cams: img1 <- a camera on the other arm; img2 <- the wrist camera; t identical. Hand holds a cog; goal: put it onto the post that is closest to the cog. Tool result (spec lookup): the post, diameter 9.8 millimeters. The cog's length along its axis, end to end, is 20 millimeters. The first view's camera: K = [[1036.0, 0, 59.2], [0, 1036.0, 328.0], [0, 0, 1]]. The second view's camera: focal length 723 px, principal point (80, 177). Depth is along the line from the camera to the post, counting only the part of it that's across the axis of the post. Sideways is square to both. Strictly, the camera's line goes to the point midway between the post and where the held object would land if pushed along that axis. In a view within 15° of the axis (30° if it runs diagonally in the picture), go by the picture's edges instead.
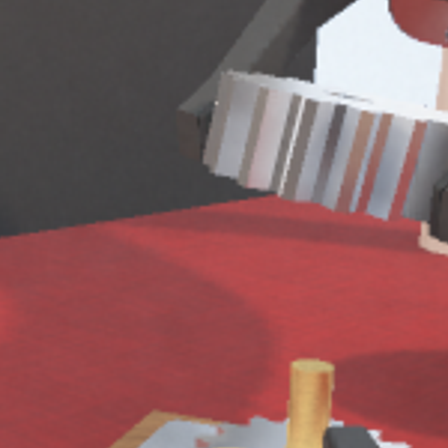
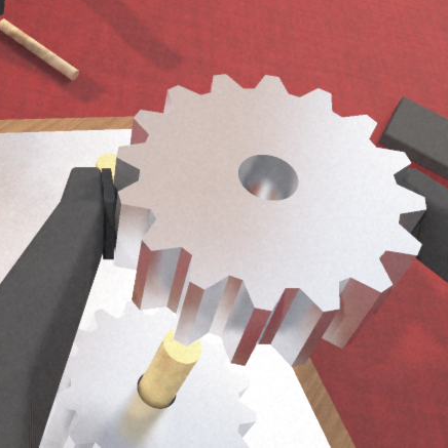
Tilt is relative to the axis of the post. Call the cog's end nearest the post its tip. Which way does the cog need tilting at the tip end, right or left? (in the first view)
Right
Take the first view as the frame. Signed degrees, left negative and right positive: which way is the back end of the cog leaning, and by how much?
+11°
